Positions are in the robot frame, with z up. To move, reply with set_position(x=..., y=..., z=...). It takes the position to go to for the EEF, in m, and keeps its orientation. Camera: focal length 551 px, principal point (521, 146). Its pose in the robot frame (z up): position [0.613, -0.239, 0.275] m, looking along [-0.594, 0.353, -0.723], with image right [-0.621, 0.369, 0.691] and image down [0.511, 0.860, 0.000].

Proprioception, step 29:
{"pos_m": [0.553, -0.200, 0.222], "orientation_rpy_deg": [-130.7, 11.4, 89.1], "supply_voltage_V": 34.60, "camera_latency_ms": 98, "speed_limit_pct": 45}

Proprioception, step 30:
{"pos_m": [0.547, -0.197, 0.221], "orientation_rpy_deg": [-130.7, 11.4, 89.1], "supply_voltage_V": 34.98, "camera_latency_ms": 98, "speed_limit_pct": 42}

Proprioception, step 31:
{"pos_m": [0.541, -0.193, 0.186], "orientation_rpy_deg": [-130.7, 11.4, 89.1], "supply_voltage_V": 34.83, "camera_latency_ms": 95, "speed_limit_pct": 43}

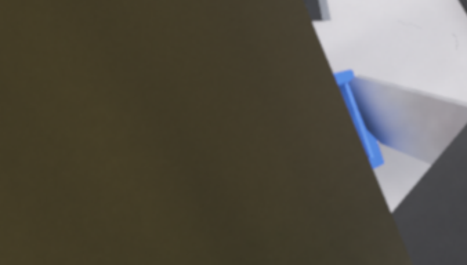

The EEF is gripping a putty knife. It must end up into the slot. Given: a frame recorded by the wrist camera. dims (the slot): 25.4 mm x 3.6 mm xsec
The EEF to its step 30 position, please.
set_position(x=0.547, y=-0.197, z=0.221)
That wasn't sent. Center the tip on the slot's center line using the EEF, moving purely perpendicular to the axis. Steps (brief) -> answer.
Now at [0.541, -0.193, 0.186]
Move by [0.002, 0.005, 0.000]
x: 0.541 + 0.002 = 0.543
y: -0.193 + 0.005 = -0.188
z: 0.186 + 0.000 = 0.186
Answer: set_position(x=0.543, y=-0.188, z=0.186)
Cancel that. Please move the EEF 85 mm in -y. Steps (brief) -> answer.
Now at [0.541, -0.193, 0.186]
Move by [0.000, -0.085, 0.000]
x: 0.541 + 0.000 = 0.541
y: -0.193 - 0.085 = -0.278
z: 0.186 + 0.000 = 0.186
Answer: set_position(x=0.541, y=-0.278, z=0.186)
